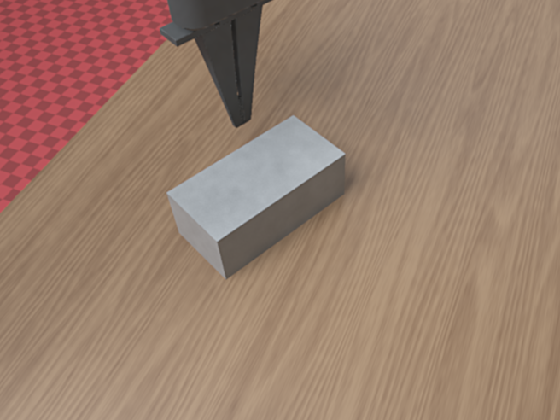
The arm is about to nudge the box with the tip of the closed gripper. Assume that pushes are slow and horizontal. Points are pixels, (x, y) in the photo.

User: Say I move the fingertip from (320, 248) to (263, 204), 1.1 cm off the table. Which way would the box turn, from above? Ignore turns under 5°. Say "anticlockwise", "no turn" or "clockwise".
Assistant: no turn
